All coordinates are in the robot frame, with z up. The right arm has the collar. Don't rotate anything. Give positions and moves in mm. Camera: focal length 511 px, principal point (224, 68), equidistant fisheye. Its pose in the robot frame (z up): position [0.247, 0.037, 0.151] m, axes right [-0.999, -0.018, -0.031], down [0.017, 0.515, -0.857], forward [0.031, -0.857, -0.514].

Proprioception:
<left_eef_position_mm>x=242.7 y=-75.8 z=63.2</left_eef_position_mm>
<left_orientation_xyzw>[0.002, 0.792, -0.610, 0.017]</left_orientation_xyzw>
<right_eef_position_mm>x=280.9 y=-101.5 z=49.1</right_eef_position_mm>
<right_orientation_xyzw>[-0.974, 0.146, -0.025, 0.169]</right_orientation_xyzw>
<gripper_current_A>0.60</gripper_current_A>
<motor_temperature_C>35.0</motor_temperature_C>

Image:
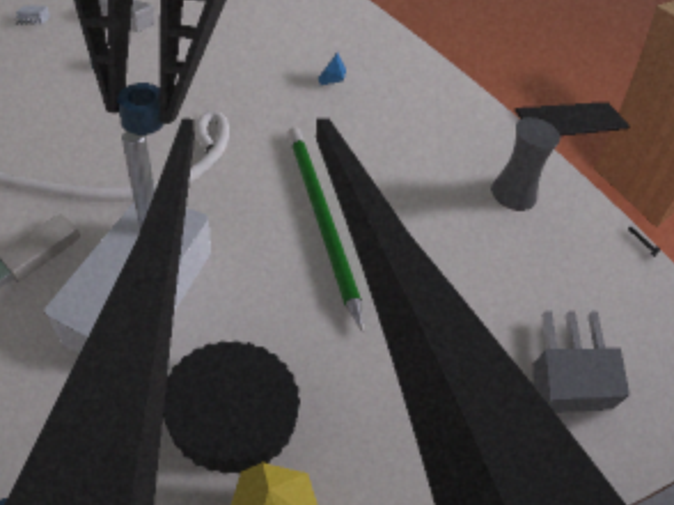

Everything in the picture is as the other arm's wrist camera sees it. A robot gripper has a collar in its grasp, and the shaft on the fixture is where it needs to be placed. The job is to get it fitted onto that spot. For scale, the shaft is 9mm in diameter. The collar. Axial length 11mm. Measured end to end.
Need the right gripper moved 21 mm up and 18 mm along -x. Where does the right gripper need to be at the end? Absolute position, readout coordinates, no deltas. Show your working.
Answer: Now at x=280.9 y=-101.5 z=49.1
Move by x=-18.0 y=0.0 z=21.0
x: 280.9 - 18.0 = 262.9
y: -101.5 + 0.0 = -101.5
z: 49.1 + 21.0 = 70.1
Final answer: x=262.9 y=-101.5 z=70.1
